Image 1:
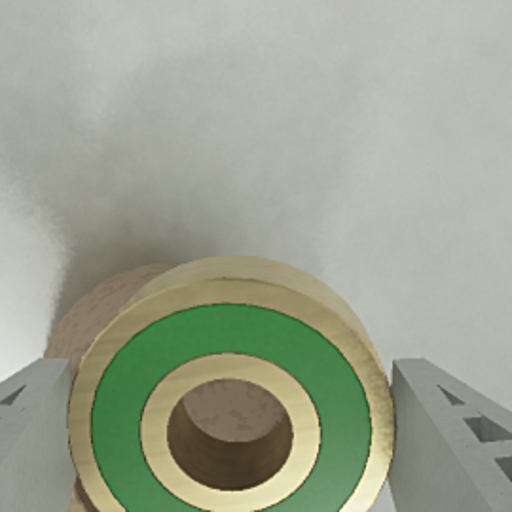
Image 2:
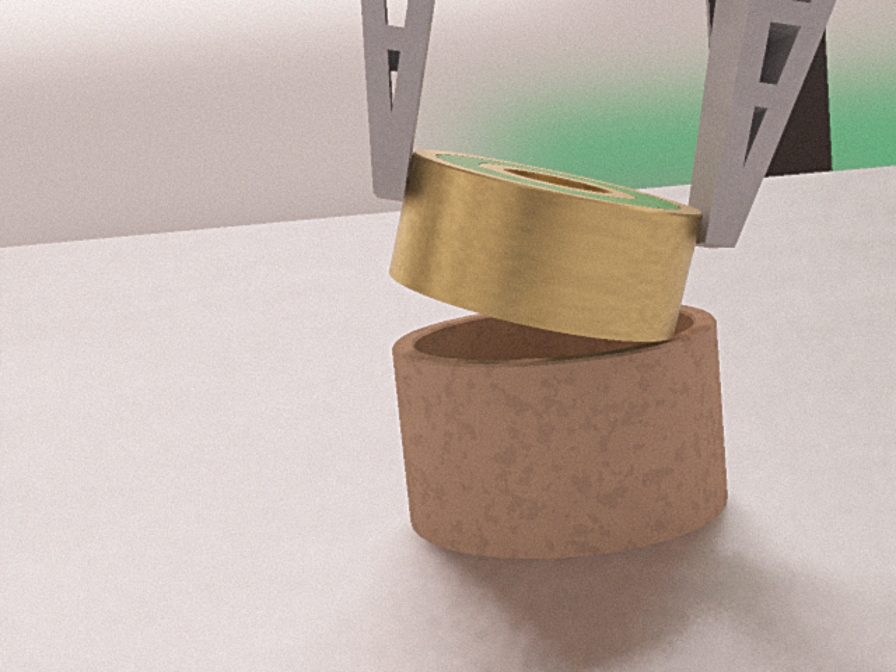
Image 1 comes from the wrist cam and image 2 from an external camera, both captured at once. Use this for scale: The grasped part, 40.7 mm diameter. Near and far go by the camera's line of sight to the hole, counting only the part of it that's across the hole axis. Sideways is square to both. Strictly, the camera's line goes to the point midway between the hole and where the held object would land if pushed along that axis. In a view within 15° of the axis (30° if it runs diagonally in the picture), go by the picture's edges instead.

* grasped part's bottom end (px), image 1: [236, 393]
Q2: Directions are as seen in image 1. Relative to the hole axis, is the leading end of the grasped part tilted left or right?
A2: right
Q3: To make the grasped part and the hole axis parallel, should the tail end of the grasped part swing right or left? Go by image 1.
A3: right
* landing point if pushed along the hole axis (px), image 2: [534, 344]
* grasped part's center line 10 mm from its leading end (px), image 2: [546, 231]
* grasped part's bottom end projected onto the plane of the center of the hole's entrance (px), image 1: [226, 379]
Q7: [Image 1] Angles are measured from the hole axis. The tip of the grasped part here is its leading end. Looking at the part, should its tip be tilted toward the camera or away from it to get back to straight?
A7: toward
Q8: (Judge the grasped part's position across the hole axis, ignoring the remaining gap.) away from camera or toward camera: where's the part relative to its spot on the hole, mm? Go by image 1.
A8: toward camera, 7.5 mm
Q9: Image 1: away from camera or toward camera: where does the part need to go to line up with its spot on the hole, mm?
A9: away from camera, 7.5 mm
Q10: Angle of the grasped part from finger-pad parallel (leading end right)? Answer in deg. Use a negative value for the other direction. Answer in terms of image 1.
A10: 3
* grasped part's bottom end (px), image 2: [531, 301]
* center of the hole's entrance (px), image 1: [205, 445]
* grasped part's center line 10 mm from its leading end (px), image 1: [232, 416]
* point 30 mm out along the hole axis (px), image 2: [534, 125]
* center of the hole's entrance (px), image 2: [552, 329]
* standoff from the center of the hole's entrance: 6.2 mm
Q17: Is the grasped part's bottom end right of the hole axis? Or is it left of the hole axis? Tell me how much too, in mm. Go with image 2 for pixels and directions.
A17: 2.7 mm left
